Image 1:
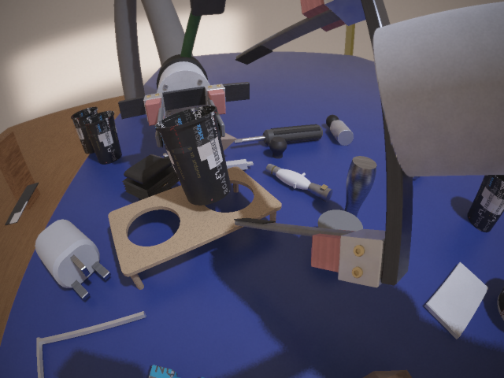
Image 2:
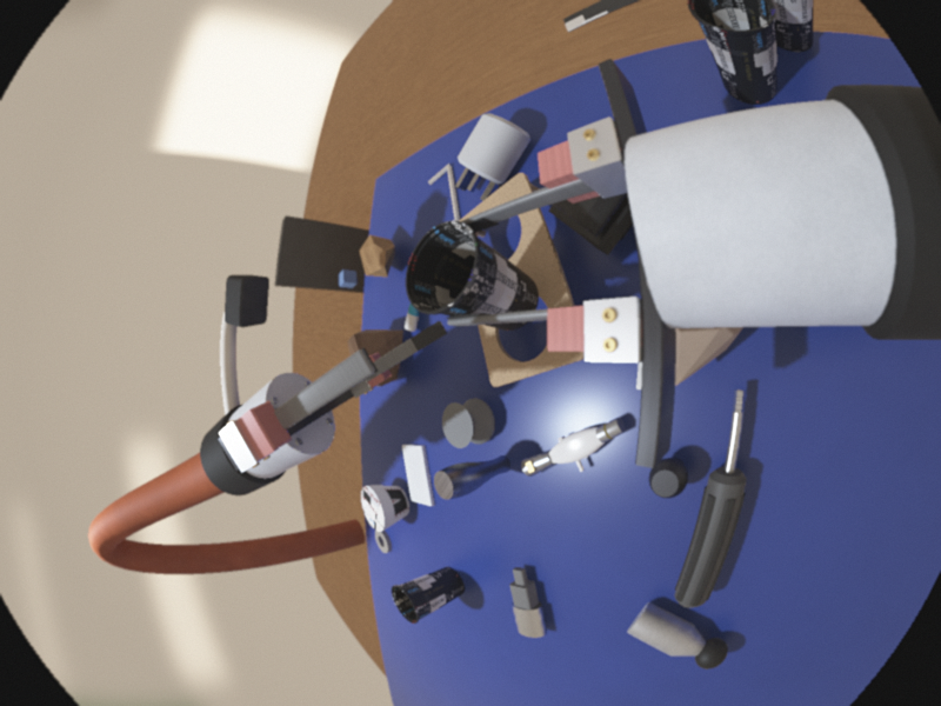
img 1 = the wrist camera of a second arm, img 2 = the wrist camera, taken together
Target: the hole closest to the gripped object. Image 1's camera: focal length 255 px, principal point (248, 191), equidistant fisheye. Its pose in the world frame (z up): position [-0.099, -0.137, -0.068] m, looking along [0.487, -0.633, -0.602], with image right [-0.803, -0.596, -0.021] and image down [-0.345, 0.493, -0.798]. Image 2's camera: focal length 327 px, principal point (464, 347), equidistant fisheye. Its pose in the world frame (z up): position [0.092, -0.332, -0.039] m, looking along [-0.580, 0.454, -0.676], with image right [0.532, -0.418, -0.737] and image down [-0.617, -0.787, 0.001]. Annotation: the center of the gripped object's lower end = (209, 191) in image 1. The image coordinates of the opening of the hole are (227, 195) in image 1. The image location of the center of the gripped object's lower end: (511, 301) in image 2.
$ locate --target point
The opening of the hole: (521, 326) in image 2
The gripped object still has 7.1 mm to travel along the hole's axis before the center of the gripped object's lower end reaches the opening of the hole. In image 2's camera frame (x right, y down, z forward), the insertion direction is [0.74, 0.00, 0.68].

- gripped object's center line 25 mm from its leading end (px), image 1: (199, 162)
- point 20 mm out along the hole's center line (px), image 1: (225, 173)
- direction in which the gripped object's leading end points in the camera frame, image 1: [0.20, 0.83, 0.52]
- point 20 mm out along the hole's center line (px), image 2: (498, 324)
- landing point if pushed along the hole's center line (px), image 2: (519, 302)
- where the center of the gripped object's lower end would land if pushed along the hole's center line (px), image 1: (210, 199)

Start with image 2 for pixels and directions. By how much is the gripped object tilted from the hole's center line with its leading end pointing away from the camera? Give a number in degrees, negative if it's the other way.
6

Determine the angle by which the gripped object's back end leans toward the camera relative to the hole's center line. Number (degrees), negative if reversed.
6

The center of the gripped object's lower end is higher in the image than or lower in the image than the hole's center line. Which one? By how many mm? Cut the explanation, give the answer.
13.8 mm higher

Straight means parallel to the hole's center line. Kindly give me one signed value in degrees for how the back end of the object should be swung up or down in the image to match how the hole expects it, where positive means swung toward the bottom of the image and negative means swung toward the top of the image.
+10°

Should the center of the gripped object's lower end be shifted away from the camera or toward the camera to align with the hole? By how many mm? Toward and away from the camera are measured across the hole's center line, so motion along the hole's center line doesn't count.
3.4 mm toward

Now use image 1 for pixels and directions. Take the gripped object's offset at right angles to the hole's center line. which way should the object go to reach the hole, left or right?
right

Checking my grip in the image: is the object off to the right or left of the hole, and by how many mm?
Left, 14.0 mm
